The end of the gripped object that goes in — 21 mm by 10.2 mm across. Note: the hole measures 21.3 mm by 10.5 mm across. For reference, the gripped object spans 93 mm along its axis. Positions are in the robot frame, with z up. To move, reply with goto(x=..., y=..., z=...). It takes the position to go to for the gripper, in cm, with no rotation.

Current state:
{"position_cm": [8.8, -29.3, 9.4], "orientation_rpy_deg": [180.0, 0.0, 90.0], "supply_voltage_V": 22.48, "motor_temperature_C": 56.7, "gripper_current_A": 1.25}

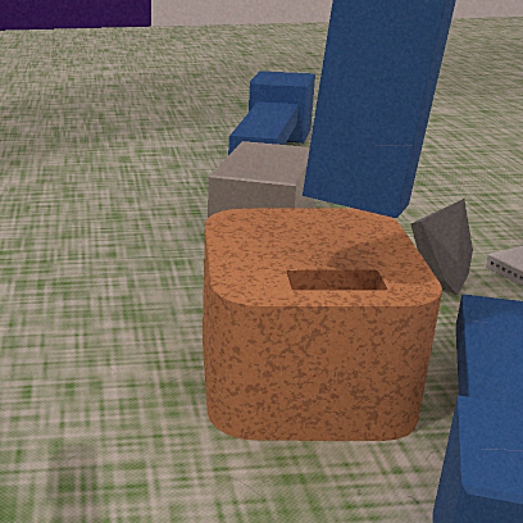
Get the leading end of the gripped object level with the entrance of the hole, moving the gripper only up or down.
goto(x=8.8, y=-29.3, z=7.5)
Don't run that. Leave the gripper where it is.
goto(x=8.8, y=-29.3, z=9.4)
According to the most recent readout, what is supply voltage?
22.48 V
